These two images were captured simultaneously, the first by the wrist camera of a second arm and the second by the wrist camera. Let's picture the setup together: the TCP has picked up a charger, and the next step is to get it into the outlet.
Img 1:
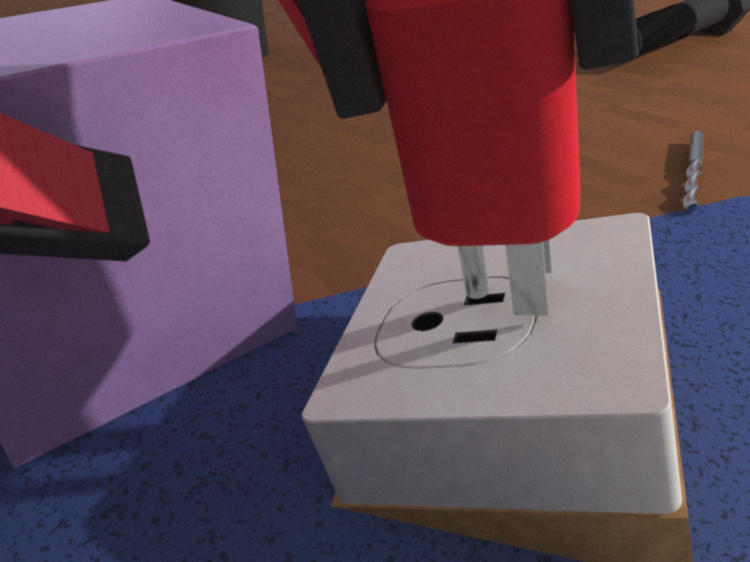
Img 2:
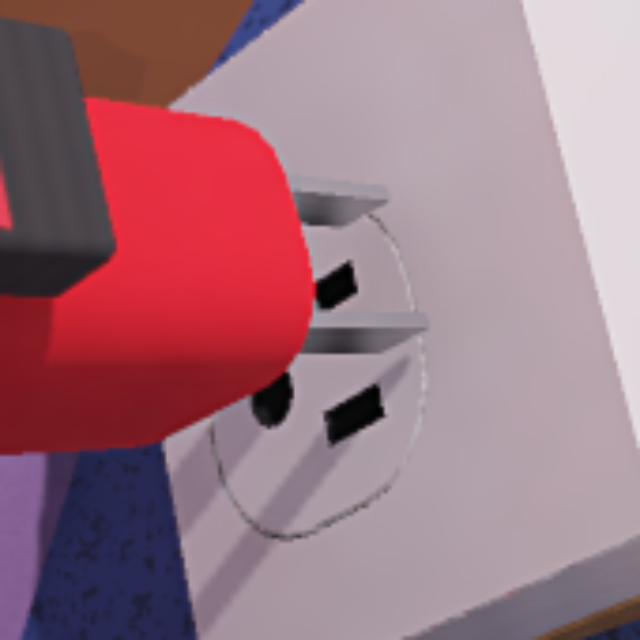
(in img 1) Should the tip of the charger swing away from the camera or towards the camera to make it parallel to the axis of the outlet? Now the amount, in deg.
Towards, 8°
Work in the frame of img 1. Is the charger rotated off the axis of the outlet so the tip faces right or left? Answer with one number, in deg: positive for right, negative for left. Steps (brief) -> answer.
Tip at x=507, y=292
50 mm back along its center line: x=475, y=44
If it were straight, that would be at x=447, y=39
The difference has a component of 23.7 px right
At about 6.43 px/mm, that's 23.7 / 6.43 = 3.7 mm
Its back end leans asin(3.7 / 50) = 4° that way, so its tip points left
So: -4
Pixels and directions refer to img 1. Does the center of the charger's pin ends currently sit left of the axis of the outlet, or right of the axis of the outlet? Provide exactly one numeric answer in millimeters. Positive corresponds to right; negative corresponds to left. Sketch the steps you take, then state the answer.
Tip at x=507, y=292, outlet at x=454, y=319
Gap along the axis ≈ 2.6 mm
Pushed straight in, it lands at x=509, y=303
Its miss has a component of 57.0 px right
Scale that way ≈ 5.03 px/mm
Offset = 57.0 / 5.03 = 11.3 mm
So: 11.3
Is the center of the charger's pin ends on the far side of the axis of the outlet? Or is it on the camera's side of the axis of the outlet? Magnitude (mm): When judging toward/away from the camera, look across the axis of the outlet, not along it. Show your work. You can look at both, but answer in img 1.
Img 1: tip at x=507, y=292, outlet at x=454, y=319
Img 2: tip at x=347, y=290, outlet at x=307, y=372
Let g be the gap along the axis, d the offset away from img 1's camera, and s the offset to the right in img 1
s ≈ 11.3 mm
In img 1 it looks 2.3 mm out along the axis: 0.84 g + 0.55 d - 0.03 s = 2.3
In img 2 it looks -7.9 mm across the axis (down is positive): -0.77 d - 0.64 s = -7.9
Solving: g = 2.6 mm, d = 0.9 mm
So: Far side, 0.9 mm
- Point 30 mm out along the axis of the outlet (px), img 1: x=416, y=184
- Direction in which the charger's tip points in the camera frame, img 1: [0.21, 0.78, 0.58]
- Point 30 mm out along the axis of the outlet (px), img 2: x=21, y=356
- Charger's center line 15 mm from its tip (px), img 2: x=228, y=286
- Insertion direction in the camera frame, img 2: [0.60, 0.08, 0.80]
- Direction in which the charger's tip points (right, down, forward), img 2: [0.48, 0.02, 0.88]
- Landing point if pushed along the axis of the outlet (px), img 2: x=368, y=293
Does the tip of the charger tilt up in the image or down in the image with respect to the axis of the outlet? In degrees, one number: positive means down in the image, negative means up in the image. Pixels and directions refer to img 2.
-3
